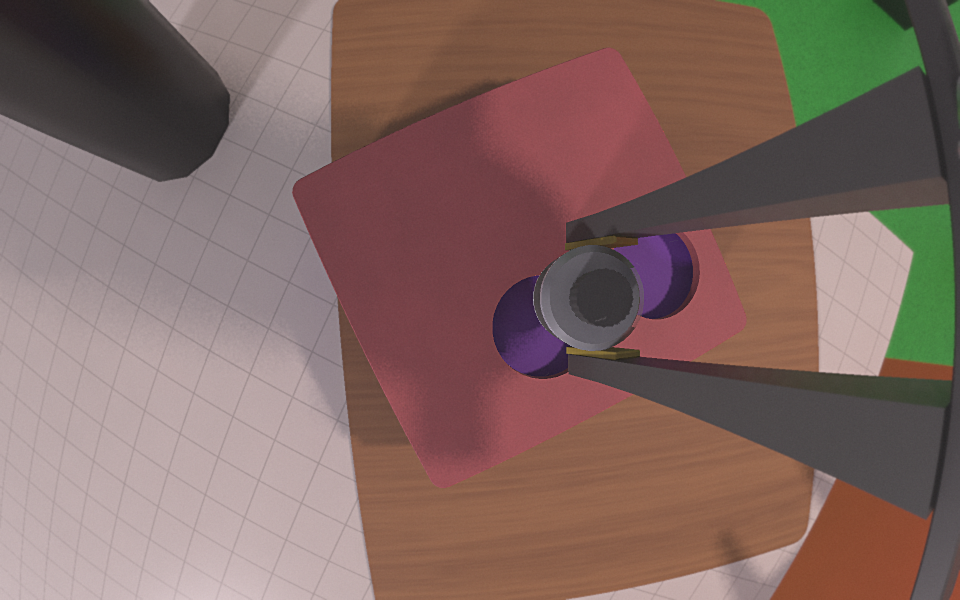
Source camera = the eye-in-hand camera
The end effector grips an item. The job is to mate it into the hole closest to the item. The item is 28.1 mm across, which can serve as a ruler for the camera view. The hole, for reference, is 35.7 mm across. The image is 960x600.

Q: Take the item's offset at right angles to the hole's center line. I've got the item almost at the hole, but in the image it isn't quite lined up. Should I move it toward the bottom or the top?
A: bottom
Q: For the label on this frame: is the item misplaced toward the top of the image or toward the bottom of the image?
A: Top
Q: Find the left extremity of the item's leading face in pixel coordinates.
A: (538, 298)
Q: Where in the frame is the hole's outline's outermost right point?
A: (594, 326)
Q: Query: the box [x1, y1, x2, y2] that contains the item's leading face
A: [538, 261, 611, 335]
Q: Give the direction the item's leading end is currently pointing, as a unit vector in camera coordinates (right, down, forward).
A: [0.03, 0.00, 1.00]
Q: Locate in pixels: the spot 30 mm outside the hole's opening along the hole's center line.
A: (563, 332)
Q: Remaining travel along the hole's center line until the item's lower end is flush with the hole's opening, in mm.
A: Hard to tell from nearly end-on: probably 6 to 25 mm. A look from the side would help.
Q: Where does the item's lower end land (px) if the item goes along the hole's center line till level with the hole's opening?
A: (568, 298)
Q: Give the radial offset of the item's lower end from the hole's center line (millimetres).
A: 13
